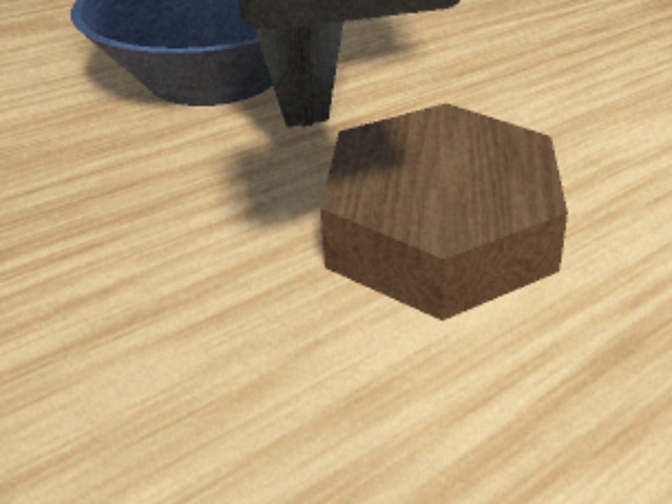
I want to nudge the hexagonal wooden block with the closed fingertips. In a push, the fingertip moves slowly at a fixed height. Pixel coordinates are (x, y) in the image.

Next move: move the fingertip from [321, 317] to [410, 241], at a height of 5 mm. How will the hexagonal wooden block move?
It slides along with almost no turn.
